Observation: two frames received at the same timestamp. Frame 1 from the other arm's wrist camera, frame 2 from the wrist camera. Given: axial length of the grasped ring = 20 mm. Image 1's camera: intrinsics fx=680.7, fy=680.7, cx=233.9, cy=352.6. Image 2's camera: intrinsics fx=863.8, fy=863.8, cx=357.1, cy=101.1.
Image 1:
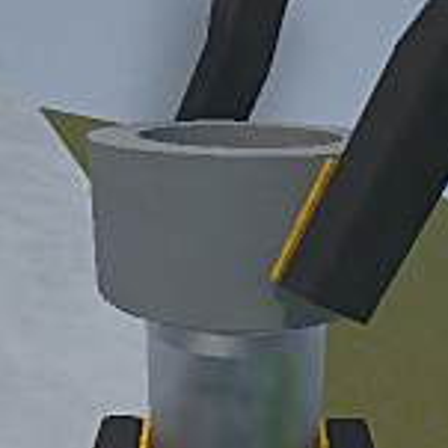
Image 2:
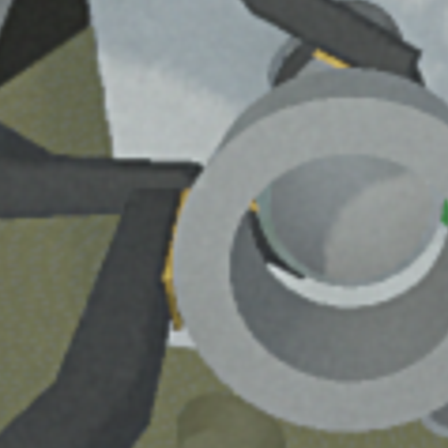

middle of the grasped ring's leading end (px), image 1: (237, 281)
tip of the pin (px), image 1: (236, 307)
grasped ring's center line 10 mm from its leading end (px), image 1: (238, 210)
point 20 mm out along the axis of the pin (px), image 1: (239, 163)
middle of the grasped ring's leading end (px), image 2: (349, 212)
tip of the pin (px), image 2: (350, 204)
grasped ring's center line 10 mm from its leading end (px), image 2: (349, 239)
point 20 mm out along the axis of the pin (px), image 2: (351, 259)
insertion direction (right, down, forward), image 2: [-0.01, -0.20, 0.98]
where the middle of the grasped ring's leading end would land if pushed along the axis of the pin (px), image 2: (349, 203)
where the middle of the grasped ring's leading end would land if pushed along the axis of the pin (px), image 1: (236, 308)
